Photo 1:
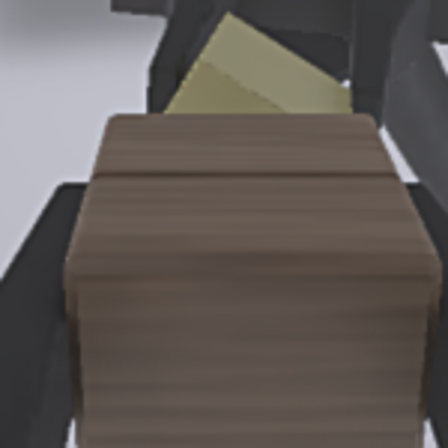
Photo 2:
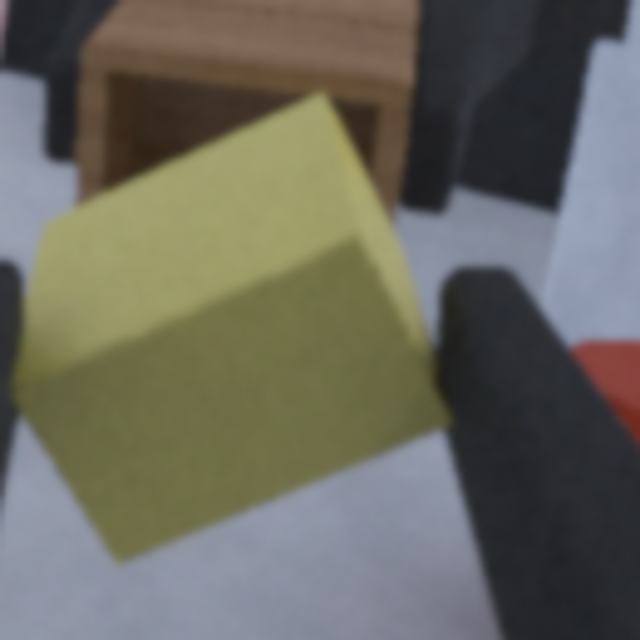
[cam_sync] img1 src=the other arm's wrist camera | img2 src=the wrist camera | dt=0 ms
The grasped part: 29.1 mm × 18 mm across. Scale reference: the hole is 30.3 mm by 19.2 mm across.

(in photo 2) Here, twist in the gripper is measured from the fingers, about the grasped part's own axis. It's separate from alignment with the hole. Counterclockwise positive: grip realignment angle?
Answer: -28°

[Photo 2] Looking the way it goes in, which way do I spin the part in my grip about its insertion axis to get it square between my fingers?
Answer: Clockwise

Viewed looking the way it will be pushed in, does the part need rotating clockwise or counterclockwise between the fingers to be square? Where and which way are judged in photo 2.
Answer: clockwise

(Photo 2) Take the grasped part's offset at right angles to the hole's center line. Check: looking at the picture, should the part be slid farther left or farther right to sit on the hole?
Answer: Farther left

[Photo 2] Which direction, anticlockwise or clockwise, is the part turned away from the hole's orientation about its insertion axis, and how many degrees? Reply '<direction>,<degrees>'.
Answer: anticlockwise,31

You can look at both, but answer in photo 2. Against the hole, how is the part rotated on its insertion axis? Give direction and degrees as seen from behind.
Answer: Anticlockwise 31°

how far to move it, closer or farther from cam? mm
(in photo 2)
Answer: farther, 3.5 mm

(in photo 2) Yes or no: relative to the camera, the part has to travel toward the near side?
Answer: No

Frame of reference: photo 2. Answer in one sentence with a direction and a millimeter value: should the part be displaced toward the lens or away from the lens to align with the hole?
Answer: It should be displaced 3.5 mm away from the lens.

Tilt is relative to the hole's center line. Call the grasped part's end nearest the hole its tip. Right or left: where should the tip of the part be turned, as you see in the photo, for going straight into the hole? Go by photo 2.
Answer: right

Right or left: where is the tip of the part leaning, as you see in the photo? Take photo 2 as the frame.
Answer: left
